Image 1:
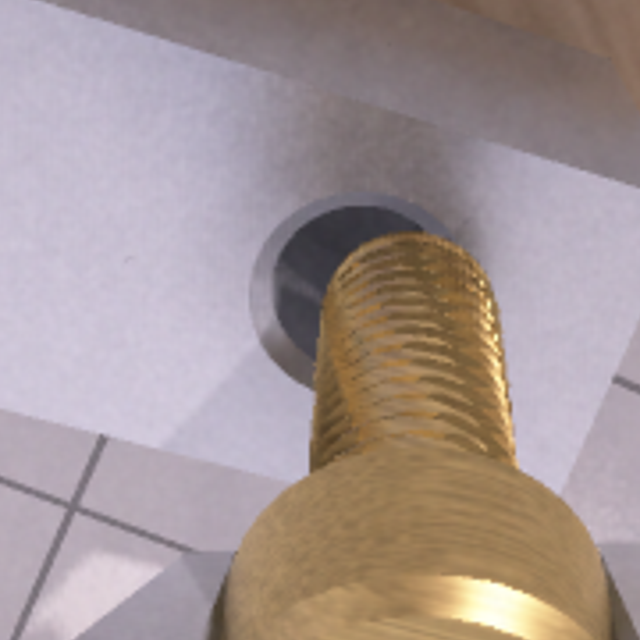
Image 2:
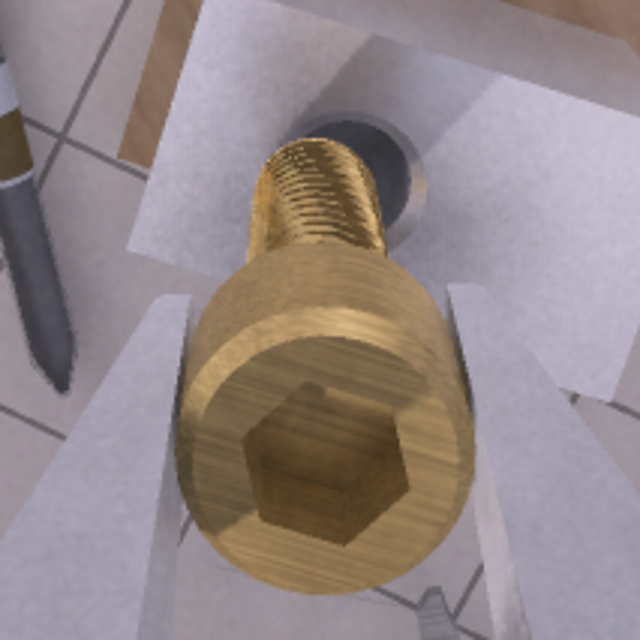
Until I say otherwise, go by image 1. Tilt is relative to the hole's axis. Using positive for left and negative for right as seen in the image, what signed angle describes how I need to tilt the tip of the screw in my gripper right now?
2.1°

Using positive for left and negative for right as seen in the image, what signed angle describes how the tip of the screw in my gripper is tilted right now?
-2.1°

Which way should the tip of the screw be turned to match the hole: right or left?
Left

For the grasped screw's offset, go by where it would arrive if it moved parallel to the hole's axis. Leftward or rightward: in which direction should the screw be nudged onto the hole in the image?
Leftward
